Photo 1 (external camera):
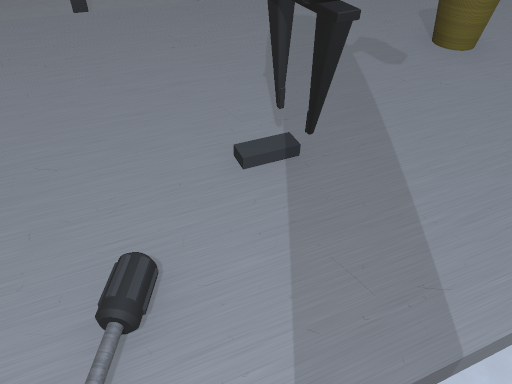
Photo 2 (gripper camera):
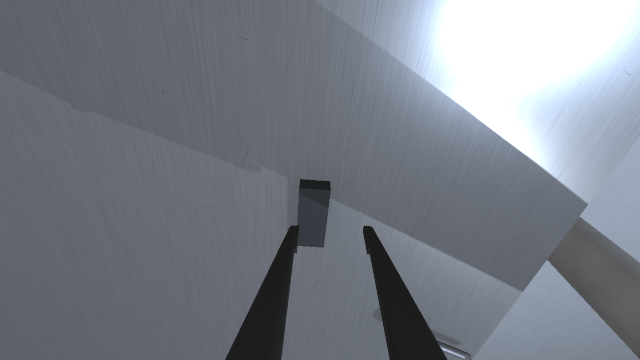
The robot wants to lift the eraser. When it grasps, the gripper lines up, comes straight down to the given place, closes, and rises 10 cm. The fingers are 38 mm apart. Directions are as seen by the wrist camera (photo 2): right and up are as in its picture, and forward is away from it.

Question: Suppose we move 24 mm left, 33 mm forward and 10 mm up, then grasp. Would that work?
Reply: No

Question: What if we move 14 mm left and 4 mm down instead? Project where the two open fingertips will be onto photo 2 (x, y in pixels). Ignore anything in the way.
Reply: (276, 234) and (340, 235)

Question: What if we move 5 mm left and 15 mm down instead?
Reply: (290, 253) and (353, 253)

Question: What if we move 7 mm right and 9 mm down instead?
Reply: (311, 242) and (375, 243)
